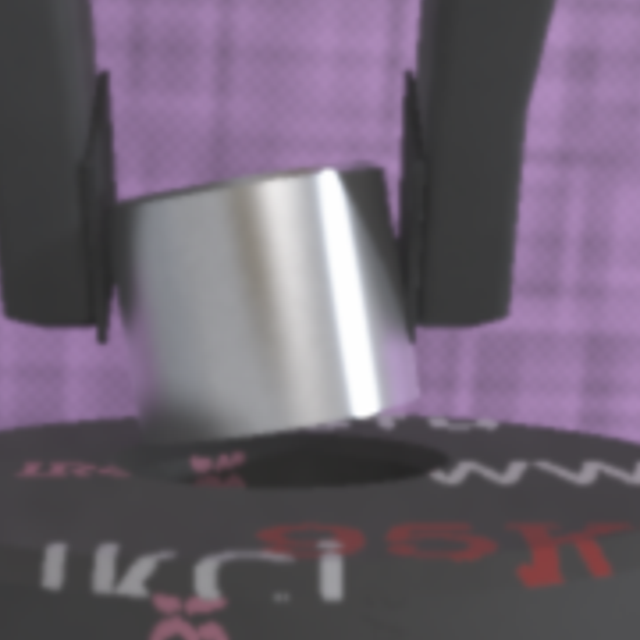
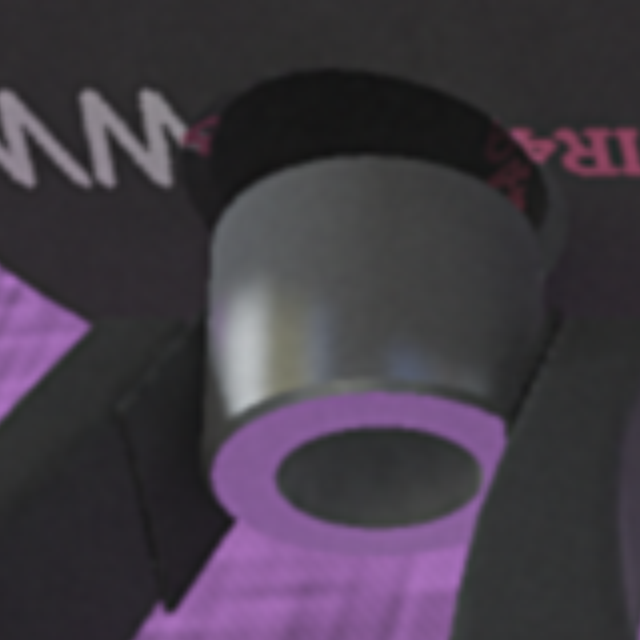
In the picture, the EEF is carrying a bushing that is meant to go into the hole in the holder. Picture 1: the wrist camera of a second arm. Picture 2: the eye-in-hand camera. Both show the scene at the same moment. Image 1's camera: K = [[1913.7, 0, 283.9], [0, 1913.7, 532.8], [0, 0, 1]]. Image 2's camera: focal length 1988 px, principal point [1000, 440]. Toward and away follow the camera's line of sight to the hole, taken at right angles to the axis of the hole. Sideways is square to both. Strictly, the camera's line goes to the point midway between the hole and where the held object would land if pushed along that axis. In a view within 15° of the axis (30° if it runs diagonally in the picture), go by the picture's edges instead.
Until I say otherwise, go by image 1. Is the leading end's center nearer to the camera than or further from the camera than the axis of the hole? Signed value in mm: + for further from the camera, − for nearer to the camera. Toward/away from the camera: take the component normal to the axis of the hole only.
2.6

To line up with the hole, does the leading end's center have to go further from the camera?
no

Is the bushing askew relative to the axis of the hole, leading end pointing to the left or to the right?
right

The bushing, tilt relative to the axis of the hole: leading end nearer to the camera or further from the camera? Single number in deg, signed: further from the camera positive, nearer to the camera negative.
-3

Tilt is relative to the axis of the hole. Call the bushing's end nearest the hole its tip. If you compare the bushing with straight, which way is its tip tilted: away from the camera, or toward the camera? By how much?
Toward the camera, 3 degrees
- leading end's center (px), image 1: [280, 417]
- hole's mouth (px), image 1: [279, 458]
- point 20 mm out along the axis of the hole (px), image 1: [279, 180]
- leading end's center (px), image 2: [380, 258]
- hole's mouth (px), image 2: [377, 202]
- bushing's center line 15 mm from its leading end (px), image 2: [380, 447]
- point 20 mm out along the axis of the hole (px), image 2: [319, 451]
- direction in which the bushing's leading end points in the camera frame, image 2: [-0.16, -0.84, 0.51]
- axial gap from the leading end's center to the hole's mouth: 2.6 mm
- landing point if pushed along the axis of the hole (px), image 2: [387, 228]
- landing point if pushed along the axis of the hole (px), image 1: [280, 452]

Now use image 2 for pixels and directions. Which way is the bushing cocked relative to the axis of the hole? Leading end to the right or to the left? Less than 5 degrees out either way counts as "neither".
left

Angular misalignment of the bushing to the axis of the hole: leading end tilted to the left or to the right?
left
